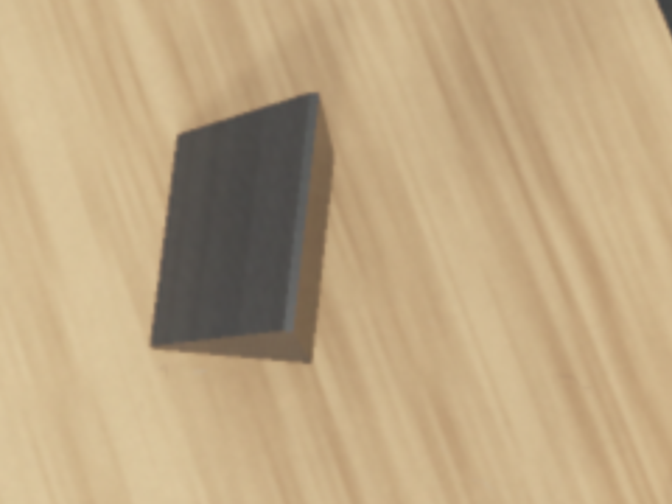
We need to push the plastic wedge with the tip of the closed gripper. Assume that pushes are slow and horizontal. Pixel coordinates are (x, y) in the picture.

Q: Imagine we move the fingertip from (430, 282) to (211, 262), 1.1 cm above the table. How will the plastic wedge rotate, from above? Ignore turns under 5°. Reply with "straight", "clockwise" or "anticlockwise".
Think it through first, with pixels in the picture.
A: In the picture, it goes mostly left.
The center of mass is at (258, 237).
The push's line passes below the center of mass.
Pushing left, below the center of mass, turns it clockwise.
Answer: clockwise
